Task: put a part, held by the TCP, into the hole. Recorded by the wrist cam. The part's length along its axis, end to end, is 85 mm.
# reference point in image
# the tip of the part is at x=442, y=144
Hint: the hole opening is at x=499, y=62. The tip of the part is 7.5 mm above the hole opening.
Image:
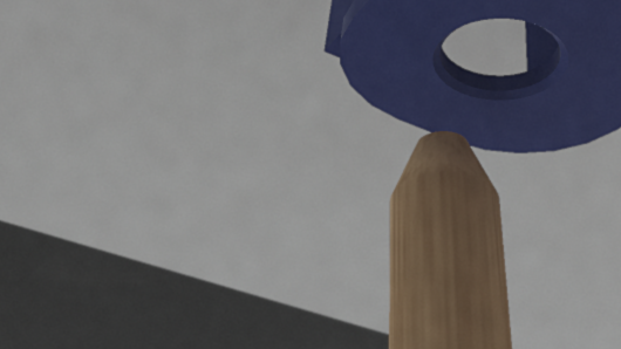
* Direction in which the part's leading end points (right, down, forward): [0.01, -0.79, 0.61]
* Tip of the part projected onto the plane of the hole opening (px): x=443, y=97
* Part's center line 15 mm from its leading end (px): x=446, y=252
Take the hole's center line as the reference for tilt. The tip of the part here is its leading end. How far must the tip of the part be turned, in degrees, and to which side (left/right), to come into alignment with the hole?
4 degrees, right
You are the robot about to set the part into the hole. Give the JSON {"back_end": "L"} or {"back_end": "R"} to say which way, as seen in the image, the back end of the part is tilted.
{"back_end": "R"}
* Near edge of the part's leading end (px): x=441, y=131
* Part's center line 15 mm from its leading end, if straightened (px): x=438, y=252
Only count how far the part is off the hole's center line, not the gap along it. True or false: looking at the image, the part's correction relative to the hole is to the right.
True
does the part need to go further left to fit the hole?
no
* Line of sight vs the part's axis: 59°
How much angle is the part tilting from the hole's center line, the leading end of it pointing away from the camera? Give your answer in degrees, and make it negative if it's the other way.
0
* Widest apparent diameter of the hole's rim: 121 px
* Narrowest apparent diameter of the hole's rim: 73 px
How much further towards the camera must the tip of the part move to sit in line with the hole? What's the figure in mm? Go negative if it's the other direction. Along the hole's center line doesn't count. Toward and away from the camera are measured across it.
8.1
